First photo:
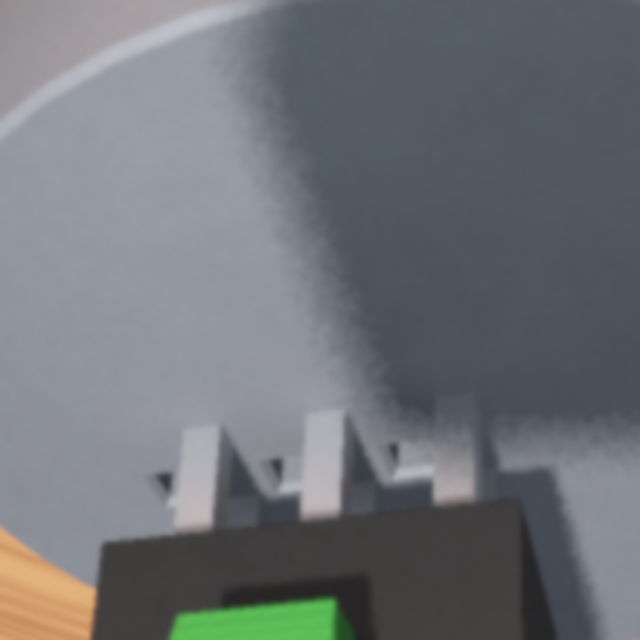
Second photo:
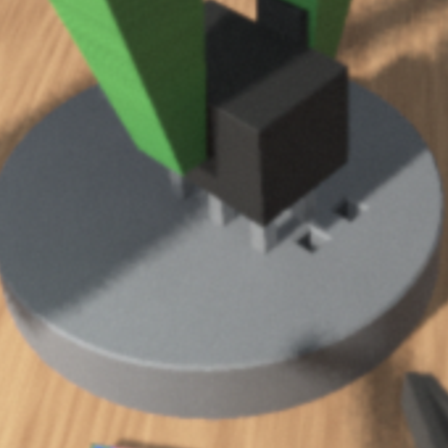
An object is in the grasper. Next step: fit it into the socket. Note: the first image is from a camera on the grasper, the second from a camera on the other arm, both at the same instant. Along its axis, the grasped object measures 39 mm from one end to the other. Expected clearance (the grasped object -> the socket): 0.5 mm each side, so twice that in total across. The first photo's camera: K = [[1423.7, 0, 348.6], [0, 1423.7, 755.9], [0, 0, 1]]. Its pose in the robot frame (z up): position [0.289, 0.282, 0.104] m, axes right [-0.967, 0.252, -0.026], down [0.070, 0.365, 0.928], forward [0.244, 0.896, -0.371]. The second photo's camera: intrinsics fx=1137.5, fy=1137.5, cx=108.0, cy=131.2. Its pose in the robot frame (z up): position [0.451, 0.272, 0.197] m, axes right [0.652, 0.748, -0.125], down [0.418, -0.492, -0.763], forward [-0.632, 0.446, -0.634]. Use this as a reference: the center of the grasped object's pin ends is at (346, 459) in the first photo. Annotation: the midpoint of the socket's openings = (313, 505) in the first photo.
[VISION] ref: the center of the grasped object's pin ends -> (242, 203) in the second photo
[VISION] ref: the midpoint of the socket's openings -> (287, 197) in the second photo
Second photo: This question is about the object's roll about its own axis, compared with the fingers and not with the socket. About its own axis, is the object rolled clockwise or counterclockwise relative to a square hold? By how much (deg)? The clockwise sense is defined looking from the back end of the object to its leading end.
0 degrees

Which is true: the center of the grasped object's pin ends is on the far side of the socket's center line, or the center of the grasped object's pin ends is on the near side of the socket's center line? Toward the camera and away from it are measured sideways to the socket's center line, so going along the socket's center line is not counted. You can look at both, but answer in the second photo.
Near side

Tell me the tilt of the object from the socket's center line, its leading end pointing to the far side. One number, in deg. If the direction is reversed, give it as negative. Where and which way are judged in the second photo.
+1

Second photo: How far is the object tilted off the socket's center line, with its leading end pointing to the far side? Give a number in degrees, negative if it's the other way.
+1
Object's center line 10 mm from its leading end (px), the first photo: (342, 549)
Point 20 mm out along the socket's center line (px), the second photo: (285, 126)
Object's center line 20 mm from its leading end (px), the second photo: (237, 134)
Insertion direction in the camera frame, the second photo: [0.13, 0.76, 0.63]
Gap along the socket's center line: 0.4 mm
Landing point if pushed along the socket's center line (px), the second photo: (242, 205)
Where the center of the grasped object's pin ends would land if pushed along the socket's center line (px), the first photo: (347, 455)

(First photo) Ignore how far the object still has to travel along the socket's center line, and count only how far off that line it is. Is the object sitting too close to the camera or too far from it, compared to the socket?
Too close

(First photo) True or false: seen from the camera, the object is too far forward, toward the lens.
True
